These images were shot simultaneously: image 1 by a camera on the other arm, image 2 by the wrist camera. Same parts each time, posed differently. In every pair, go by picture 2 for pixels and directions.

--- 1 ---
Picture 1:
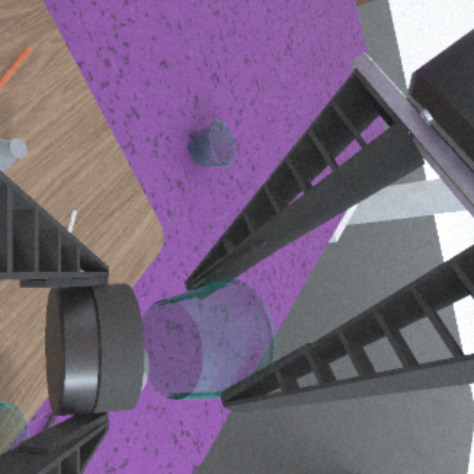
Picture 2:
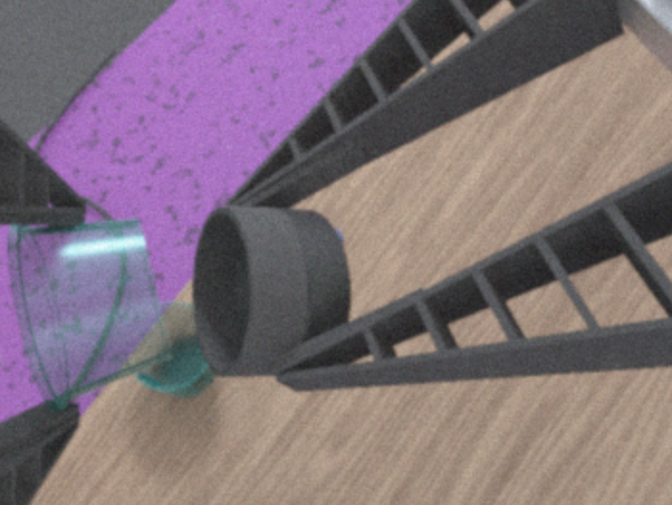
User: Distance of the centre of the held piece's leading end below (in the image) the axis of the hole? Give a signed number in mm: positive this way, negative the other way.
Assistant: -0.8
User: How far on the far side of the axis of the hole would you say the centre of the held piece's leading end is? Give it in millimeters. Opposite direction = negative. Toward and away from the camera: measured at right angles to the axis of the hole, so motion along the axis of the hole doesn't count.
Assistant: 2.2

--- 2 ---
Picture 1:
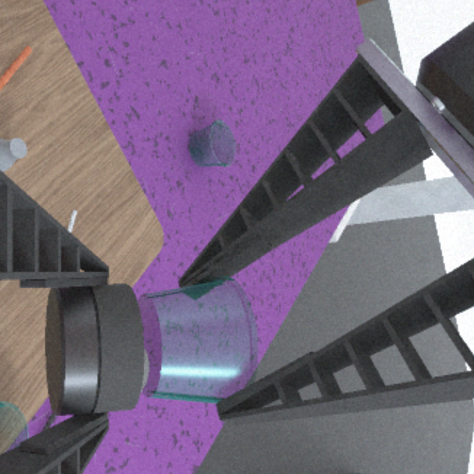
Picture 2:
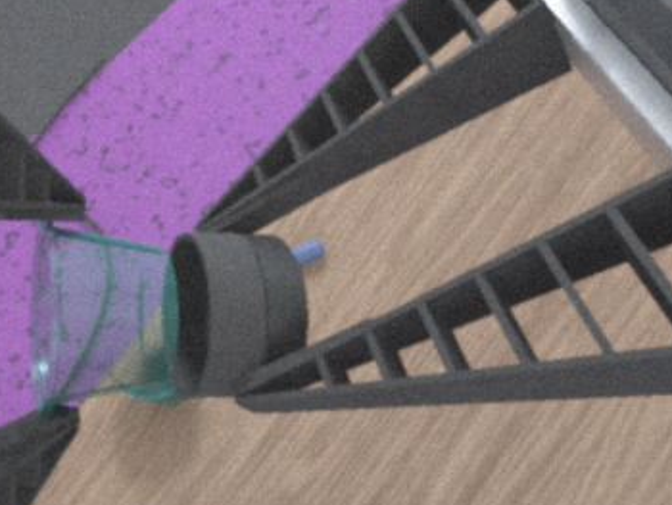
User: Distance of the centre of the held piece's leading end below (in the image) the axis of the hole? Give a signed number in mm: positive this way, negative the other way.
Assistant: 0.0
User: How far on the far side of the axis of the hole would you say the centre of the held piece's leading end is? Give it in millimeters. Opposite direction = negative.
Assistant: 0.0

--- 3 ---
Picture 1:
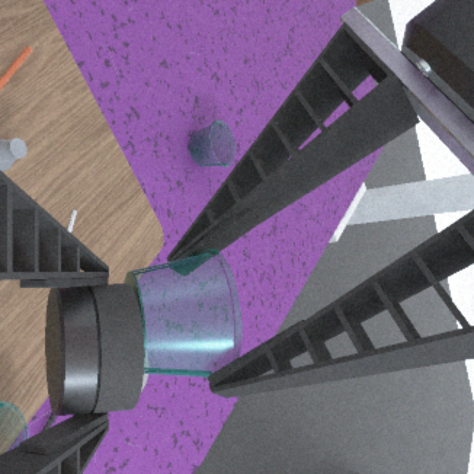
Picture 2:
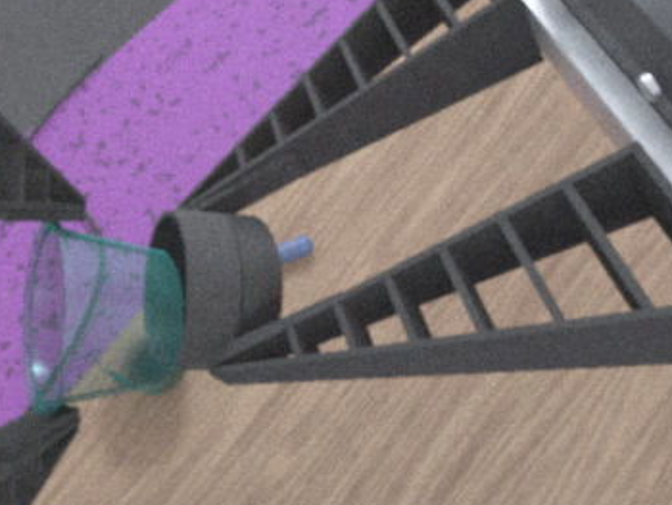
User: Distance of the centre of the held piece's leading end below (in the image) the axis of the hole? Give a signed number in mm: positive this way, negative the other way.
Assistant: 7.3
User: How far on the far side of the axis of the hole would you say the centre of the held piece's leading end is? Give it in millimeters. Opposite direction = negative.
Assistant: -3.0

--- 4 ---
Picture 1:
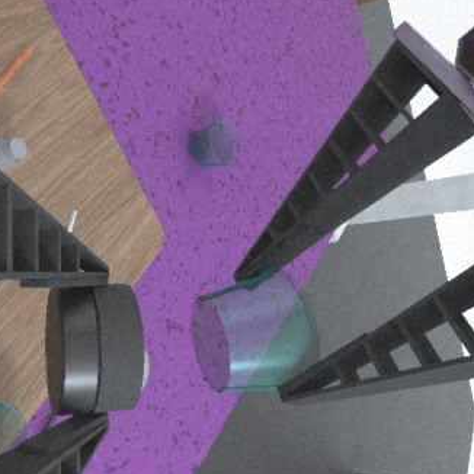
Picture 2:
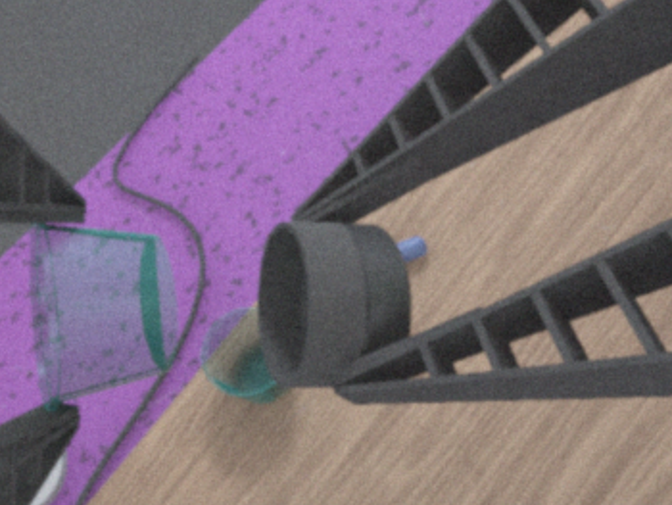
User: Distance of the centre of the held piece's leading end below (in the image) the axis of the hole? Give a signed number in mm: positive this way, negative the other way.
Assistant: 0.4
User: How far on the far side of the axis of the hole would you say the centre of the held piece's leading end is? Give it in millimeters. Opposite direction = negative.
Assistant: 2.1

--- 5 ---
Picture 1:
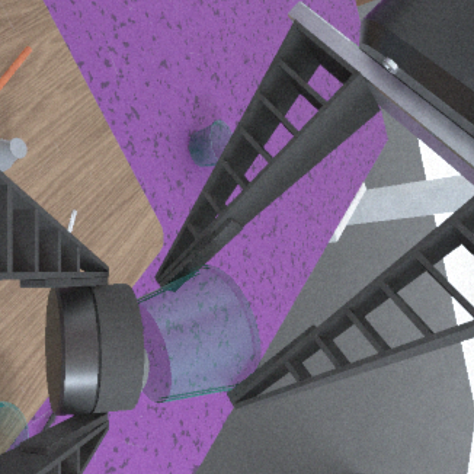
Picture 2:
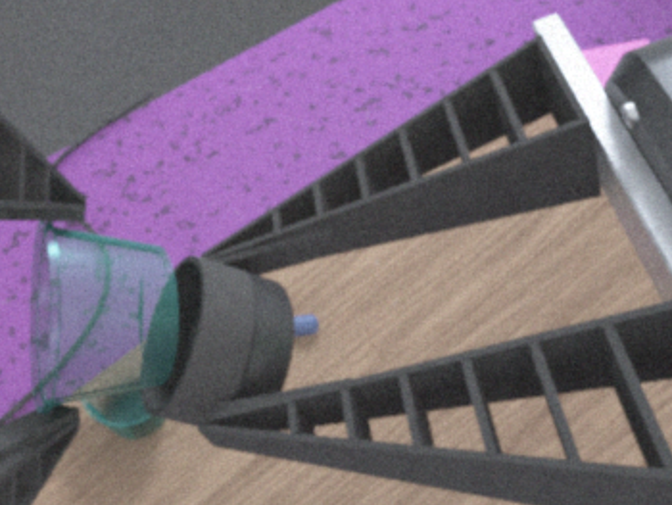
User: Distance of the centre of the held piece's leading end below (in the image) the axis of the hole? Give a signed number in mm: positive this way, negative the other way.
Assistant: -3.7
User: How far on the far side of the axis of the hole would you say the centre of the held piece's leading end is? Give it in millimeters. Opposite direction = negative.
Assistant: -2.2
